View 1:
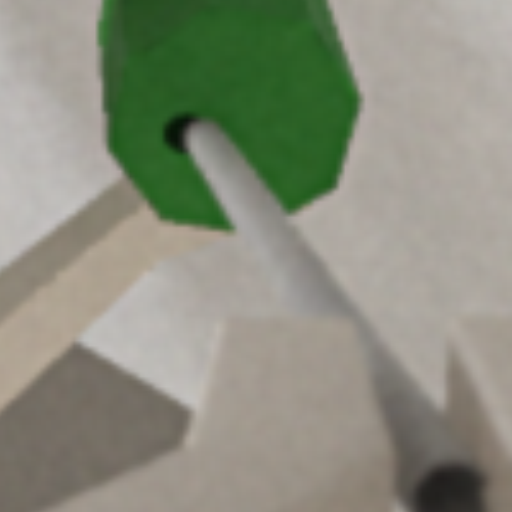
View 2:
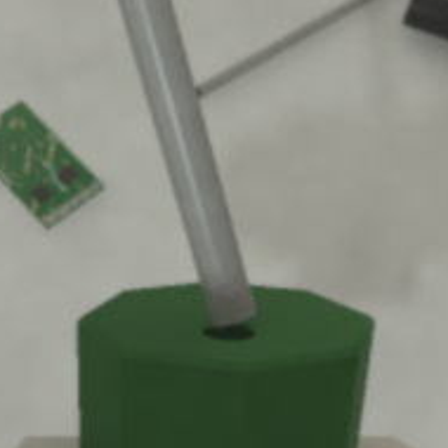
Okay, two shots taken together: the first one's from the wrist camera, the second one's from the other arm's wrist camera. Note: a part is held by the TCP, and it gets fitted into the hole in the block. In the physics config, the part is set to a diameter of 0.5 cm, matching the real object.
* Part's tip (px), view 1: (204, 138)
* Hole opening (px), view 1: (184, 133)
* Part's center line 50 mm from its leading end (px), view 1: (246, 200)
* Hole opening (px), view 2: (228, 332)
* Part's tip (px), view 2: (234, 318)
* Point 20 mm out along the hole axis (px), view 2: (241, 136)
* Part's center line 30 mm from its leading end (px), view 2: (153, 30)
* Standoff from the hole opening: 1 mm
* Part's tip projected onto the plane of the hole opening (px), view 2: (233, 326)
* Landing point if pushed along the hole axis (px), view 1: (204, 135)
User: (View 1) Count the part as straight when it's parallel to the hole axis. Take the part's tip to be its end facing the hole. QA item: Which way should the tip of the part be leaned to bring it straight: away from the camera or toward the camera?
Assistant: The tip should be leaned 19° toward the camera.
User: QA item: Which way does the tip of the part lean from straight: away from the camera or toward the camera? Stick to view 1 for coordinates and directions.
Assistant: The tip leans 19° away from the camera.
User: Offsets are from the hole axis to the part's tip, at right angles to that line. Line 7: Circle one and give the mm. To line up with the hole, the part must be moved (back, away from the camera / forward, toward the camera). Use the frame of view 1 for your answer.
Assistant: Forward, toward the camera, 1 mm
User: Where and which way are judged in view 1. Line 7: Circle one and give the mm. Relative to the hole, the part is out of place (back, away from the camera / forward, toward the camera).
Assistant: Back, away from the camera, 1 mm
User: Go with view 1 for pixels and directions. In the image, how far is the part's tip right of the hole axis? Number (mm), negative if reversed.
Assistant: +2
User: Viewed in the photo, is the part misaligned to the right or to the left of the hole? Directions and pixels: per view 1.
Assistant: Right
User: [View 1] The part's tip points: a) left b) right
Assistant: a
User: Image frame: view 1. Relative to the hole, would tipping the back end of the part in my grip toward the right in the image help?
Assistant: No
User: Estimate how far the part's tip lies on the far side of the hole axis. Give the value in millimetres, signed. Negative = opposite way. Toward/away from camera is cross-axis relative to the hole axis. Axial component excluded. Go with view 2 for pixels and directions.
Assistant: +3
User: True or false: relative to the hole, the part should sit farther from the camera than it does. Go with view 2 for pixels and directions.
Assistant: False
